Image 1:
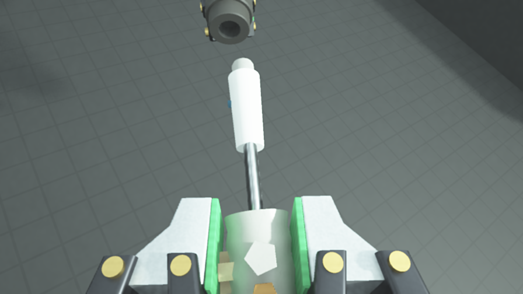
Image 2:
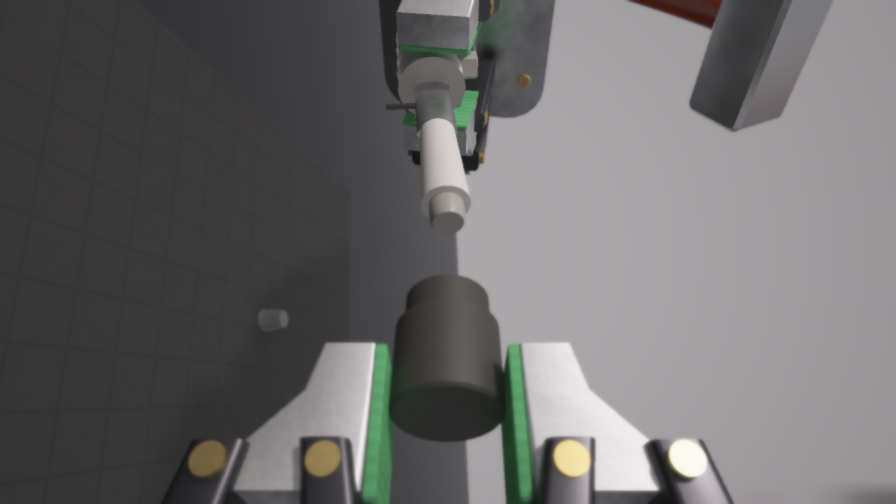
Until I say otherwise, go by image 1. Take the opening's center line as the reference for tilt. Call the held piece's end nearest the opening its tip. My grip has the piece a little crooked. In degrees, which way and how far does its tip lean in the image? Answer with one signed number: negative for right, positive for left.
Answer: 3°
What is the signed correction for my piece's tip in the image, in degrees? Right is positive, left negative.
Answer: 3°
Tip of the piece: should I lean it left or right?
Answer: Right.
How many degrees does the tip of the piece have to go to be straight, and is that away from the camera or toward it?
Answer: 5°, away from the camera
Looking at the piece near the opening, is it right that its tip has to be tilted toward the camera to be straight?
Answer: No
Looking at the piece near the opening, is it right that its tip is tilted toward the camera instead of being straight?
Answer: Yes
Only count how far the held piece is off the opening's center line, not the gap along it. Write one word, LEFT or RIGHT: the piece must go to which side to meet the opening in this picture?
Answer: LEFT
